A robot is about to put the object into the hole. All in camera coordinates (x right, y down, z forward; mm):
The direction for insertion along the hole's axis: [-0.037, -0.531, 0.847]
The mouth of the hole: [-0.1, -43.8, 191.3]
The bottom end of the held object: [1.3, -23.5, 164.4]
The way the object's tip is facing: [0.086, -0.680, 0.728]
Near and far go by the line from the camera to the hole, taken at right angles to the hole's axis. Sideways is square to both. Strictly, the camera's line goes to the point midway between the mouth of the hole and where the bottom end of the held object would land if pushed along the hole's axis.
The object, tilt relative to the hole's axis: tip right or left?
right
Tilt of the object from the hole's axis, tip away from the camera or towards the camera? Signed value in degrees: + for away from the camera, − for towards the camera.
-10
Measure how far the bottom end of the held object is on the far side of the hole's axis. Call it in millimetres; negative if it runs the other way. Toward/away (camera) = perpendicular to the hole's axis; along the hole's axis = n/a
+3
